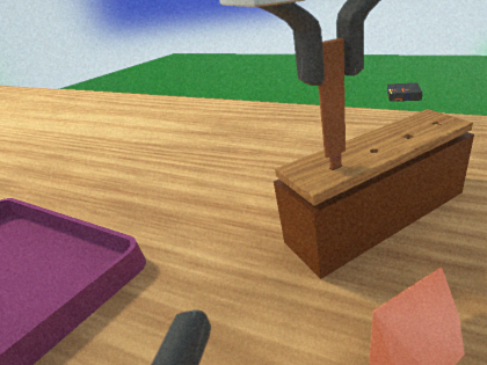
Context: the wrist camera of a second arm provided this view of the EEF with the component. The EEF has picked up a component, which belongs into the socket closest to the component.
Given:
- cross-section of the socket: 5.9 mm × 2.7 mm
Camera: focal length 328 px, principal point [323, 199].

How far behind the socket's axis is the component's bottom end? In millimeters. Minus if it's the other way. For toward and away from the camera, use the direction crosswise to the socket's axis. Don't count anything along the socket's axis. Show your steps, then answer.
Leading end at [335, 167], socket at [335, 167]
Gap along the axis ≈ 0.2 mm
Pushed straight in, it lands at [335, 167]
Its miss has a component of 0.0 px away from the viewer
Scale that way ≈ 1.08 px/mm
Offset = 0.0 / 1.08 = 0.0 mm
=> 0.0
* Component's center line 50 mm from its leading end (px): [329, 48]
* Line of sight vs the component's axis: 61°
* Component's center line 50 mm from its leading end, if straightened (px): [329, 48]
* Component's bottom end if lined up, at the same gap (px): [335, 167]
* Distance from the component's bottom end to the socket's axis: 0.0 mm
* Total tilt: 0°
